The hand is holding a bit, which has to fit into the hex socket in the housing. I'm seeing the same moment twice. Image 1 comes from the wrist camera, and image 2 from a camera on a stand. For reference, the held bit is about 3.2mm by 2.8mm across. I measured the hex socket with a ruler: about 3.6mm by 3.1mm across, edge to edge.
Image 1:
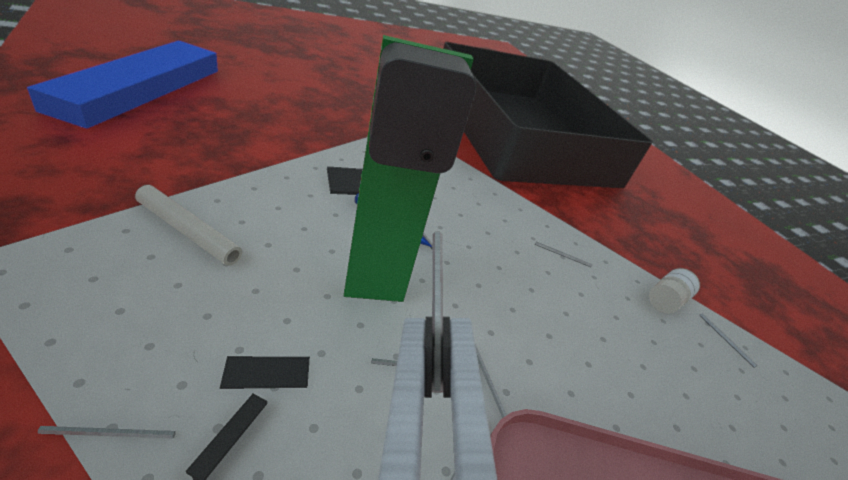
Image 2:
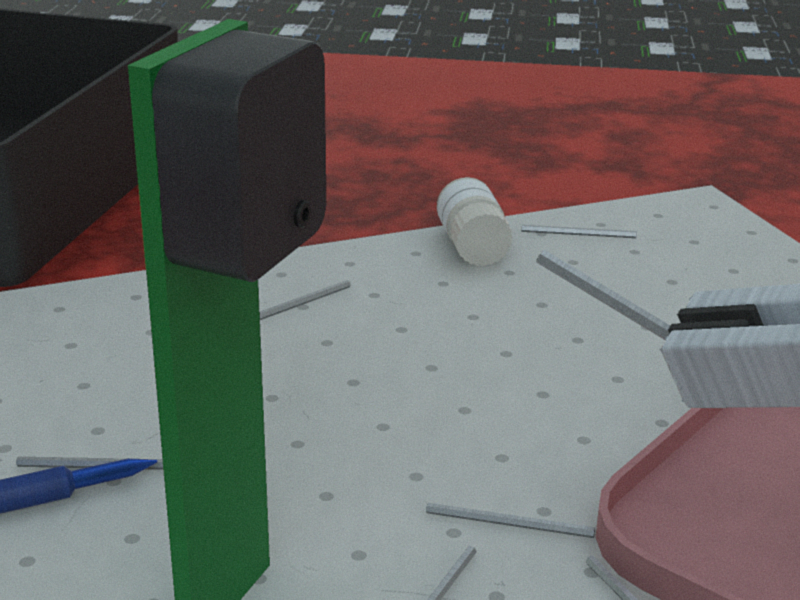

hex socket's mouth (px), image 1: (427, 156)
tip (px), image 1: (437, 233)
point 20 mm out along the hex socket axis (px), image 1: (431, 182)
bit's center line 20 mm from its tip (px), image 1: (437, 290)
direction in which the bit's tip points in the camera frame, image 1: [0.00, -0.88, 0.47]
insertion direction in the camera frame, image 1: [-0.10, -0.65, 0.75]
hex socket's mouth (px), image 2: (305, 214)
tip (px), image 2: (539, 255)
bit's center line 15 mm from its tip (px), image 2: (602, 293)
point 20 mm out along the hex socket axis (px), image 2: (386, 231)
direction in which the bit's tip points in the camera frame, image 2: [-0.84, -0.52, 0.17]
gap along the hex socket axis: 56 mm
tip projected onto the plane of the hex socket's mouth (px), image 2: (301, 206)
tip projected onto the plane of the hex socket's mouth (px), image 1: (424, 150)
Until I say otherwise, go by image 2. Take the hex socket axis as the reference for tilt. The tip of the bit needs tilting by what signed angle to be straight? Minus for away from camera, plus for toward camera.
-10°
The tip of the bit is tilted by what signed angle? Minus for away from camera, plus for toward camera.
+10°
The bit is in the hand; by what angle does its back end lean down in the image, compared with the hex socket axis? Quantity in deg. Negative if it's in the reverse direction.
19
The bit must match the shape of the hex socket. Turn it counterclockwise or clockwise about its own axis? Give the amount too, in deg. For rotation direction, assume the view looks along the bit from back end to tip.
Unclear from this view: somewhere between 40 degrees clockwise and 10 degrees clockwise. I'd look again from closer, or from another side.
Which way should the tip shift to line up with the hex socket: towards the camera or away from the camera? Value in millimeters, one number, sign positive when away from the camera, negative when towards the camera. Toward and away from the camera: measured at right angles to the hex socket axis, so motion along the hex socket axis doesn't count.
3
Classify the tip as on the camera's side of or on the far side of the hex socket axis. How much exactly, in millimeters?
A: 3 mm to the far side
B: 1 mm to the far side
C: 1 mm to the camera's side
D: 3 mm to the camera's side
D
